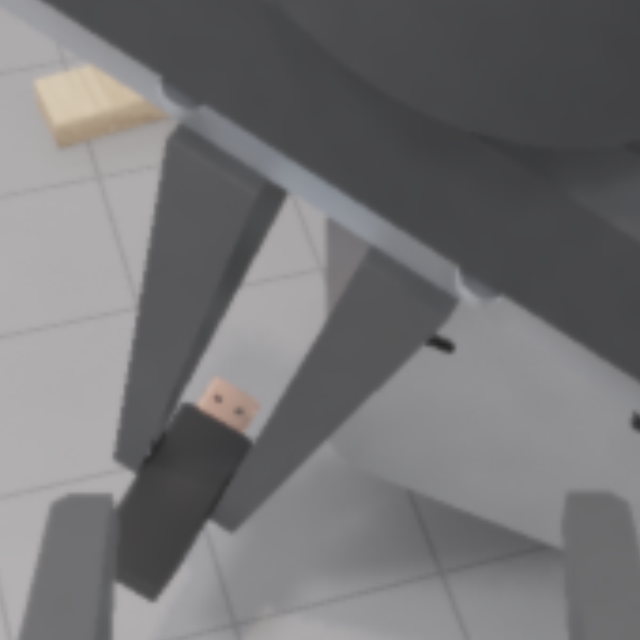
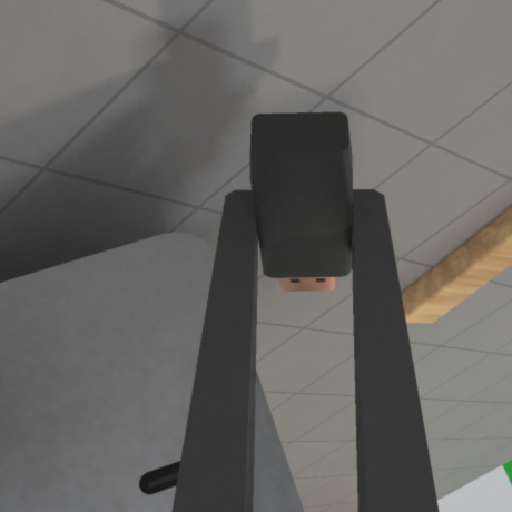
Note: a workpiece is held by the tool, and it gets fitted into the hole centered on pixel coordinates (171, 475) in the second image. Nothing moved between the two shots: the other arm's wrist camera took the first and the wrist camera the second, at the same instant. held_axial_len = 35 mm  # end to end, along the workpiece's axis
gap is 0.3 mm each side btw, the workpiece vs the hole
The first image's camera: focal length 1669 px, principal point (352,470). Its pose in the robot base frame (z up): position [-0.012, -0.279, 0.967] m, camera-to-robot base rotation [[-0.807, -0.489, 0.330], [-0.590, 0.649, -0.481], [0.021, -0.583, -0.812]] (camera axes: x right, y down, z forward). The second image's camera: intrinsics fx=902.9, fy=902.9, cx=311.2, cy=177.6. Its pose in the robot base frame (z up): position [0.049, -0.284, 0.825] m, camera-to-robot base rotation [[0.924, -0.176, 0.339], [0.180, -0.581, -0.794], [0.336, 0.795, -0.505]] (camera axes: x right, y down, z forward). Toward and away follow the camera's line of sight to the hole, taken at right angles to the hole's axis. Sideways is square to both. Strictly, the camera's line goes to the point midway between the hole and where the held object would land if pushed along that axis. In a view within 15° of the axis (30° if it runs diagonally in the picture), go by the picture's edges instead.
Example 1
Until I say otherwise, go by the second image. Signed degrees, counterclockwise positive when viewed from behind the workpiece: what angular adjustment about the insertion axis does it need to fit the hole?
+19

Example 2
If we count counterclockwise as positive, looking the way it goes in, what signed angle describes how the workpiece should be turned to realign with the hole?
19°
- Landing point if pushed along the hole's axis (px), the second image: (308,308)
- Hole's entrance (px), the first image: (426,338)
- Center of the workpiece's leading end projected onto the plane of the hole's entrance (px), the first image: (262,352)
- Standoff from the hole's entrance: 8.4 mm

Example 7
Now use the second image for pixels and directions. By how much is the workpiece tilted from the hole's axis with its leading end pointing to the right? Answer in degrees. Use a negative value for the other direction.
1
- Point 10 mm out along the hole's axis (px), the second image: (161,455)

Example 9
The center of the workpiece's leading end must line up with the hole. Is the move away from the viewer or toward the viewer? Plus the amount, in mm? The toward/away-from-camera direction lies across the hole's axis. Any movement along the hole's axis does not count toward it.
Toward, 20.4 mm

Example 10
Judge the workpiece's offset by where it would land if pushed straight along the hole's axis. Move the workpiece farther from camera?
No
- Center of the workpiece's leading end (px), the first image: (236,391)
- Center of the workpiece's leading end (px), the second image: (308,284)
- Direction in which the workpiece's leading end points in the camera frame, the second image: [0.03, 0.59, 0.80]
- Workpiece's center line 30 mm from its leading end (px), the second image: (301,156)
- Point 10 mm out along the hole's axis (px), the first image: (396,388)
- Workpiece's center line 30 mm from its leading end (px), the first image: (139,552)

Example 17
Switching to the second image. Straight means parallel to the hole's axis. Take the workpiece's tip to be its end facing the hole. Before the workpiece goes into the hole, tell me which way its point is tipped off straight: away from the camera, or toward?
Toward

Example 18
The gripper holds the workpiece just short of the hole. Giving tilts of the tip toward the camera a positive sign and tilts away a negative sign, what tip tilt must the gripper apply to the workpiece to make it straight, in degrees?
-4°
